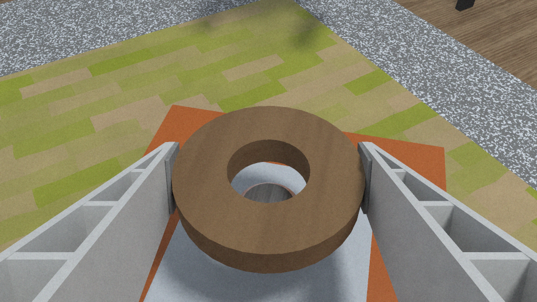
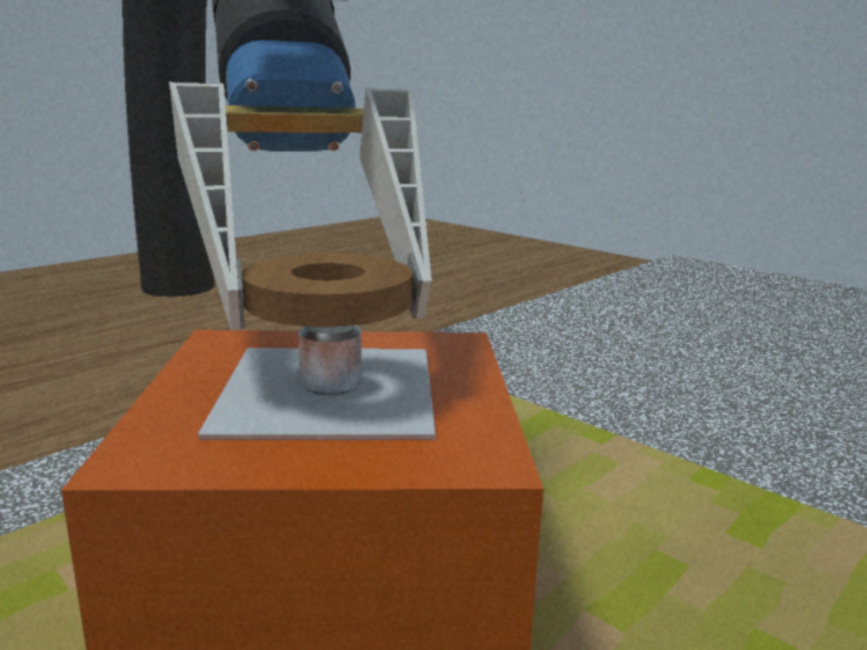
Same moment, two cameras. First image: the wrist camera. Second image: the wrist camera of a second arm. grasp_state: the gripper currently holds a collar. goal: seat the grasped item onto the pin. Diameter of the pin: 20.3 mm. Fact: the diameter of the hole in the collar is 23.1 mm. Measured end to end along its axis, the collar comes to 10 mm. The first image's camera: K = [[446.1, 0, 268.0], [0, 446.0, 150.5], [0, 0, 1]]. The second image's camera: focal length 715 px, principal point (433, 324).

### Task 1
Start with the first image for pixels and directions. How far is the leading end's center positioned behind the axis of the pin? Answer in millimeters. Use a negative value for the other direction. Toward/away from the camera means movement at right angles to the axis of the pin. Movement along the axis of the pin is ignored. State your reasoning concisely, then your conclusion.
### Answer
The first image: leading end at (268, 190), pin at (268, 203)
The second image: leading end at (328, 301), pin at (330, 325)
Let g be the gap along the axis, d the offset away from the first image's camera, and s the offset to the right in the first image
s ≈ 0.1 mm
In the first image it looks 3.7 mm out along the axis: 0.59 g + 0.81 d = 3.7
In the second image it looks 7.9 mm out along the axis: 0.95 g - 0.31 d - 0.04 s = 7.9
Solving: g = 7.9 mm, d = -1.2 mm
Answer: -1.2
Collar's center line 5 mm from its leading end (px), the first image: (268, 180)
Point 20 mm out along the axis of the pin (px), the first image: (268, 160)
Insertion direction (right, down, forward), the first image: [0.00, 0.68, 0.73]
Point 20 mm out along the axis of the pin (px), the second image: (328, 265)
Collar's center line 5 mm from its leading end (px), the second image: (328, 285)
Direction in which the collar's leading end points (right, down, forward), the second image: [-0.03, 0.95, 0.31]
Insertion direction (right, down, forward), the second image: [-0.03, 0.95, 0.31]
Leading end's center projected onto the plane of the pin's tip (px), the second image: (329, 324)
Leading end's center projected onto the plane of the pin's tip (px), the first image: (268, 207)

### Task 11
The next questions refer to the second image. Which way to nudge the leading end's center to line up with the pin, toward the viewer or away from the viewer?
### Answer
Toward
